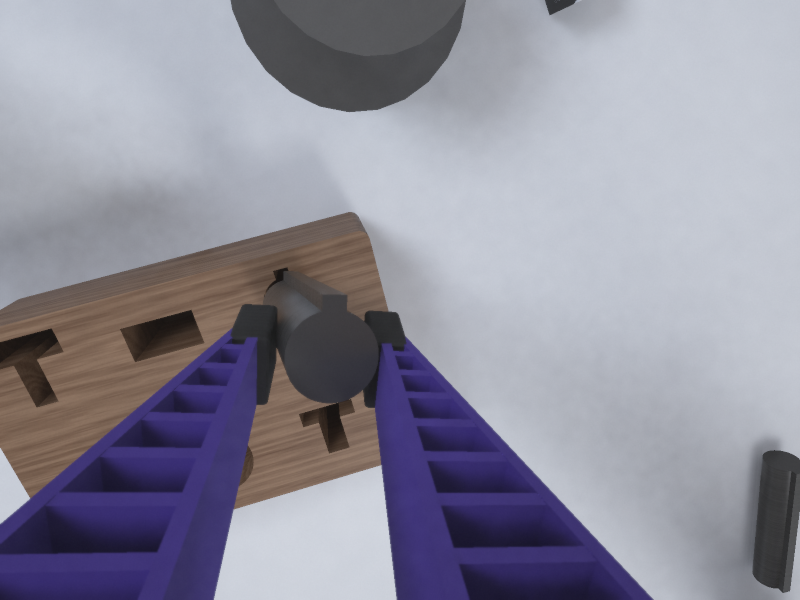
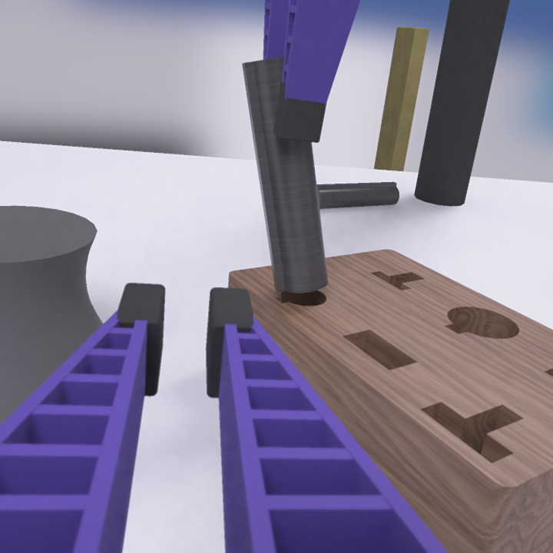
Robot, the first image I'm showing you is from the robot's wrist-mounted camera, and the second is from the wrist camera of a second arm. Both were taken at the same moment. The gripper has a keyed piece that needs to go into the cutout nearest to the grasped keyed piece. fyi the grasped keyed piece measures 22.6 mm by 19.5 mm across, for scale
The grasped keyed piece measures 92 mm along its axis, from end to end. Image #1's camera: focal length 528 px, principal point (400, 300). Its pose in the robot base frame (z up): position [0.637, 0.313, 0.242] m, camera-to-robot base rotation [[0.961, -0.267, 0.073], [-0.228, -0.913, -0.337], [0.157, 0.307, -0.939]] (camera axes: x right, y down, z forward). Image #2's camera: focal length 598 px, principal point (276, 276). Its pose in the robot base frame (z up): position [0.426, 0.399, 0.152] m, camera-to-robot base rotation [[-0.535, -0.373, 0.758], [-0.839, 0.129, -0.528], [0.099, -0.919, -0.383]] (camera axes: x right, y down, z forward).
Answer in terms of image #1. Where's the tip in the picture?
(289, 305)
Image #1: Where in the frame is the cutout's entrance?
(290, 301)
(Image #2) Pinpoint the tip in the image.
(305, 284)
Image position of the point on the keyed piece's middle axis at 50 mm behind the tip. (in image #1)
(306, 326)
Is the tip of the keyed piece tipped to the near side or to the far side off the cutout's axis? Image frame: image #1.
far side
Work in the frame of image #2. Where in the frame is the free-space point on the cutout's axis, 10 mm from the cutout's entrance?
(306, 274)
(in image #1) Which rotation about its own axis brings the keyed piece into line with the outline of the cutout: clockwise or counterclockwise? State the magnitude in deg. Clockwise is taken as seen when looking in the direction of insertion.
counterclockwise, 19°
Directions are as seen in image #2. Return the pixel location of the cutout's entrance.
(303, 296)
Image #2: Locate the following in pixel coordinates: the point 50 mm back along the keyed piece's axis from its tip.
(290, 167)
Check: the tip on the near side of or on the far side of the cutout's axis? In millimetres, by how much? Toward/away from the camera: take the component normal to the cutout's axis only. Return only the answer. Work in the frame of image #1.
far side, 0.1 mm
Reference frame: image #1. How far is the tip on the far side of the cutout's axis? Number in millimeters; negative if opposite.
+0.1
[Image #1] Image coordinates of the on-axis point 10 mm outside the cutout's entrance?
(289, 309)
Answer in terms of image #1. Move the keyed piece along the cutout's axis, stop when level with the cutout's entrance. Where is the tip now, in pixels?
(290, 301)
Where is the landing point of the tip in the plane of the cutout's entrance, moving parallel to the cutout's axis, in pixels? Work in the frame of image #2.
(303, 296)
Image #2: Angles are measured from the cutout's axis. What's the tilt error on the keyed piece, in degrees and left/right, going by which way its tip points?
14° right
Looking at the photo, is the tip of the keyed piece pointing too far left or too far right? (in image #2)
It's pointing too far right.
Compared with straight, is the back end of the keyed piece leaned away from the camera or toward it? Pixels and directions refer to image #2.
Away from the camera
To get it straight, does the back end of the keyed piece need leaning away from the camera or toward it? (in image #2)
Toward the camera
